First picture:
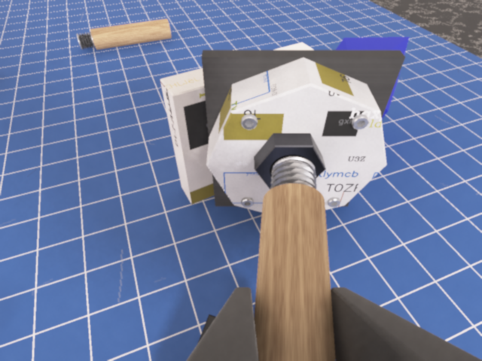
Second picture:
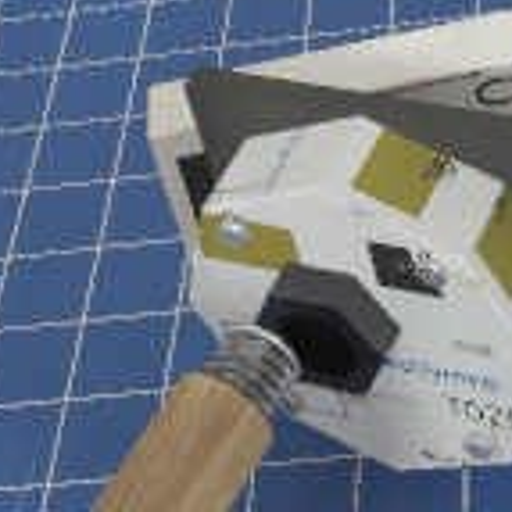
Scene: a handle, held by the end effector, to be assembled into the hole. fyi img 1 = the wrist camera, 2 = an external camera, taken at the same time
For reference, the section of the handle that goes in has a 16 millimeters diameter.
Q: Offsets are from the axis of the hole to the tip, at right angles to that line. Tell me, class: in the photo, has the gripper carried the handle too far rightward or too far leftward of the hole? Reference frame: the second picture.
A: It has carried it too far leftward.
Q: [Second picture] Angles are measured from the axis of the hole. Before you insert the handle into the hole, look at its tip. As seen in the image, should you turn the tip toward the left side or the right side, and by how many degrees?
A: The left side, 3 degrees
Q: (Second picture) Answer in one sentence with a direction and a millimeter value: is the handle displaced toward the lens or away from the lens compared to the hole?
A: It is displaced 9.7 mm toward the lens.
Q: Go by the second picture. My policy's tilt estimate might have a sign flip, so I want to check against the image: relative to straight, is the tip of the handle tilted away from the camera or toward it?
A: The tip is tilted toward the camera.
